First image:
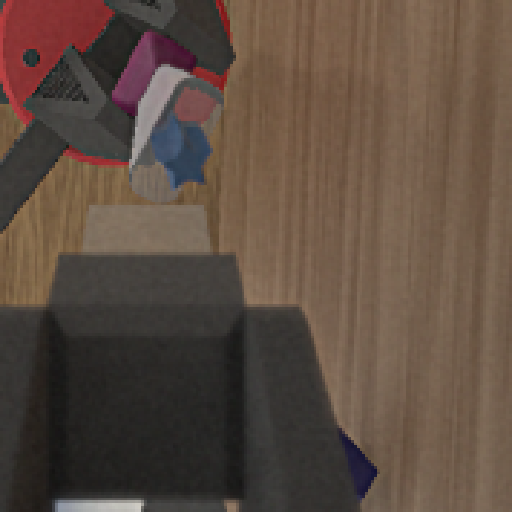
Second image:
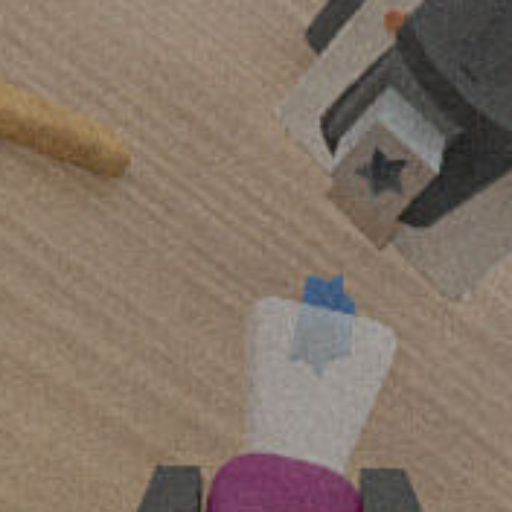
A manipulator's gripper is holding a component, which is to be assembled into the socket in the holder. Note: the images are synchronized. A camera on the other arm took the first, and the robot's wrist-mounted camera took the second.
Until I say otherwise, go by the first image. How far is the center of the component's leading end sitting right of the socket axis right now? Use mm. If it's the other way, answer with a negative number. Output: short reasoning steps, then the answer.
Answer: Tip at (187, 167), socket at (146, 264)
Gap along the axis ≈ 27.3 mm
Pushed straight in, it lands at (199, 263)
Its miss has a component of 52.8 px right
Scale that way ≈ 11.18 px/mm
Offset = 52.8 / 11.18 = 4.7 mm
Final answer: 4.7

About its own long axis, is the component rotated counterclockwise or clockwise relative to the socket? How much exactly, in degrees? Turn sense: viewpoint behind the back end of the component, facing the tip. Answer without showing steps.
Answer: Counterclockwise, 28 deg

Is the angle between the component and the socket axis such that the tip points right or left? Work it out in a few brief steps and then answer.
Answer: Tip at (187, 167)
50 mm back along its center line: (154, 79)
If it were straight, that would be at (174, 73)
The difference has a component of 21.0 px left
At about 5.96 px/mm, that's 21.0 / 5.96 = 3.5 mm
Its back end leans asin(3.5 / 50) = 4° that way, so its tip points right
Final answer: Right

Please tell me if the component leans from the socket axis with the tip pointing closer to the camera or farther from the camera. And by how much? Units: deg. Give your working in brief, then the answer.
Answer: Tip at (187, 167)
50 mm back along its center line: (154, 79)
If it were straight, that would be at (174, 73)
The difference has a component of 3.7 px farther from the camera
At about 5.92 px/mm, that's 3.7 / 5.92 = 0.6 mm
Its back end leans asin(0.6 / 50) = 1° that way, so its tip points closer to the camera
Final answer: Closer, 1 deg
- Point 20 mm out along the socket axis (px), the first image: (146, 189)
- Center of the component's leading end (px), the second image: (328, 293)
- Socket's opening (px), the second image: (382, 174)
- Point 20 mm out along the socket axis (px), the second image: (363, 239)
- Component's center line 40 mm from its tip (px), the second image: (292, 473)
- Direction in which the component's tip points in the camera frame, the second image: [0.13, -0.61, 0.78]
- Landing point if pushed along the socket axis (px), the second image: (358, 198)
